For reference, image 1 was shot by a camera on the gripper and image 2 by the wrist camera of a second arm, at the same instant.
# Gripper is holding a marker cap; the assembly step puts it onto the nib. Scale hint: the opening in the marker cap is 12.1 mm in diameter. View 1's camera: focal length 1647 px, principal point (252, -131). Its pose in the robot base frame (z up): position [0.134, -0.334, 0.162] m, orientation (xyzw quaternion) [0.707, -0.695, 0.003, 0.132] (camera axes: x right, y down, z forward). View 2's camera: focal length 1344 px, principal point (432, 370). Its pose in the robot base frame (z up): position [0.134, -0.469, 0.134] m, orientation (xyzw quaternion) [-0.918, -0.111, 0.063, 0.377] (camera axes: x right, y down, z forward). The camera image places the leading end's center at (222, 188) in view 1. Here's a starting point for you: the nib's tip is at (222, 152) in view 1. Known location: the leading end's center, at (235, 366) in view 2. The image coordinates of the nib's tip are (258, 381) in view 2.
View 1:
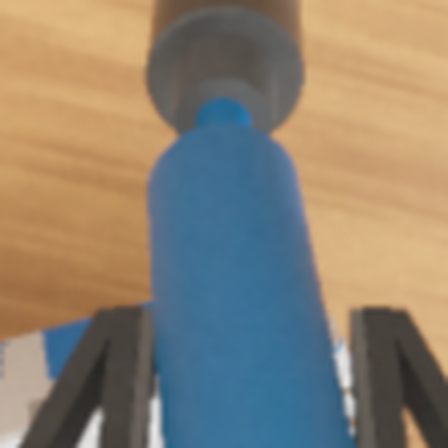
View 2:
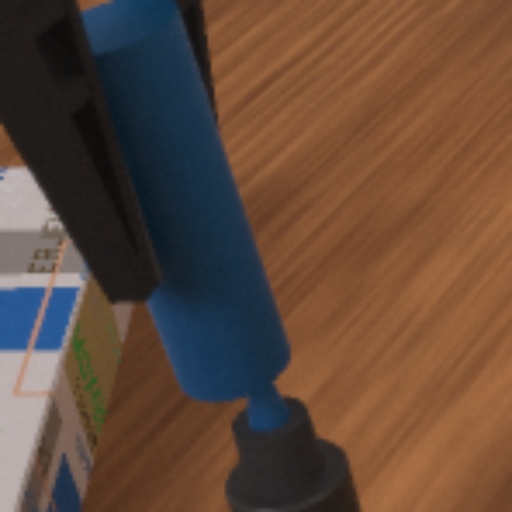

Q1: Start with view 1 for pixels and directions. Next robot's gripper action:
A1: Swing the marker cap's tail end 5° to the left, pivoting on its leading end. Move the marker cap 2.5 mm nearer to the camera. Then slide it straight on.
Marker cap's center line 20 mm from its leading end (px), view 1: (240, 320)
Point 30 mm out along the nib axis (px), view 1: (216, 355)
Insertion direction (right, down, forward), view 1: [0.00, -0.37, 0.93]
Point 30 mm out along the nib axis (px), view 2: (193, 162)
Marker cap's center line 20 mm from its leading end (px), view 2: (186, 231)
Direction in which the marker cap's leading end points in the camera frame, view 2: [0.20, 0.78, 0.59]
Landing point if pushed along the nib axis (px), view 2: (240, 382)
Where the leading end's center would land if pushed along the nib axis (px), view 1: (223, 175)

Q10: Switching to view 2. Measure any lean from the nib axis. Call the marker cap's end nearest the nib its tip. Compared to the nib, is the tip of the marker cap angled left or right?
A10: Right.

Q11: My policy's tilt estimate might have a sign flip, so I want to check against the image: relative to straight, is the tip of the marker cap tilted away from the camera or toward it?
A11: The tip is tilted away from the camera.

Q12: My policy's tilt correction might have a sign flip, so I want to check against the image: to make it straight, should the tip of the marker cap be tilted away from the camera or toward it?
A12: The tip should be tilted toward the camera.
